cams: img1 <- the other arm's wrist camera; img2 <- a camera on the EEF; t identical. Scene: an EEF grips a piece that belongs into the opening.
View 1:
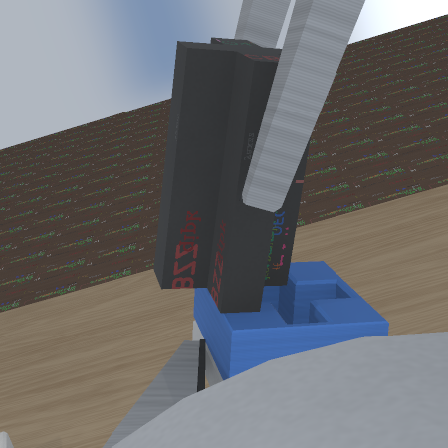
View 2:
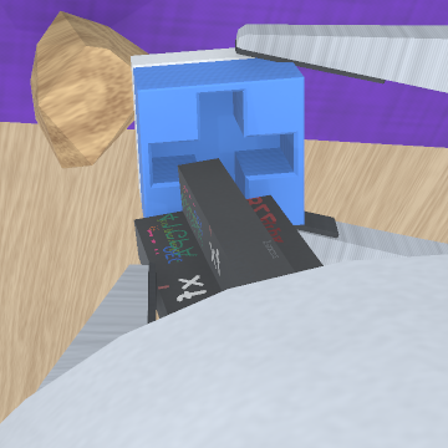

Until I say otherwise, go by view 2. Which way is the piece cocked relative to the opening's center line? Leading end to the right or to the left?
Left
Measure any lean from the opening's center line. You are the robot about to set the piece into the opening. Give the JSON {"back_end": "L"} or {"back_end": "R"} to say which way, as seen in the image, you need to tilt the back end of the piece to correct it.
{"back_end": "L"}
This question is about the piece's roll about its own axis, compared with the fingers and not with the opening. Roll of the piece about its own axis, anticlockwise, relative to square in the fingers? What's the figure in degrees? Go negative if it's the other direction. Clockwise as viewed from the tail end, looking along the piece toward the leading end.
6
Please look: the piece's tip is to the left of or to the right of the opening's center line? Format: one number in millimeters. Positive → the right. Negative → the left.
-8.7
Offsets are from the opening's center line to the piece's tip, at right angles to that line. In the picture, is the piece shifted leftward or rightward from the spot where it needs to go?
It's shifted leftward.
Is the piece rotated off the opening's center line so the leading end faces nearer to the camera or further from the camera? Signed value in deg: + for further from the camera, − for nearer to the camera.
1
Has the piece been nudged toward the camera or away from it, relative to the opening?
Away from it
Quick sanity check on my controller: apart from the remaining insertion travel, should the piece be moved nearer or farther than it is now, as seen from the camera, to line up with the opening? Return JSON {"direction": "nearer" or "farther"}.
{"direction": "nearer"}
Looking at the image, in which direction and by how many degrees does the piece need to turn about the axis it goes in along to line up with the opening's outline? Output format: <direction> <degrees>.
clockwise 3
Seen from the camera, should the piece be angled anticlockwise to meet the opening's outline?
No
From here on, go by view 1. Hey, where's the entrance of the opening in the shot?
(284, 290)
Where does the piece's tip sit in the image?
(220, 277)
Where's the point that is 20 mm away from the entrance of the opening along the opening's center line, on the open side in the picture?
(289, 212)
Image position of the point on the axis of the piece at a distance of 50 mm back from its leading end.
(246, 79)
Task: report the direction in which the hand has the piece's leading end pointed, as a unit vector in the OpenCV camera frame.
[-0.11, 0.96, 0.25]
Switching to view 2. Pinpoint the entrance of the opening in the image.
(223, 160)
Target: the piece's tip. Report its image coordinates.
(204, 225)
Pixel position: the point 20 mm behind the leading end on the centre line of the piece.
(230, 273)
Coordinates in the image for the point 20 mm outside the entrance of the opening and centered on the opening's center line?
(241, 206)
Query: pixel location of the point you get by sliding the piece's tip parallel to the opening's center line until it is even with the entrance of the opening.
(203, 221)
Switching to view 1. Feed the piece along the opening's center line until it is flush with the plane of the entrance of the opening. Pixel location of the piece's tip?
(219, 285)
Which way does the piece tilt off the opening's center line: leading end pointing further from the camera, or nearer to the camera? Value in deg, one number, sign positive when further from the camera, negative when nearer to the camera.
5
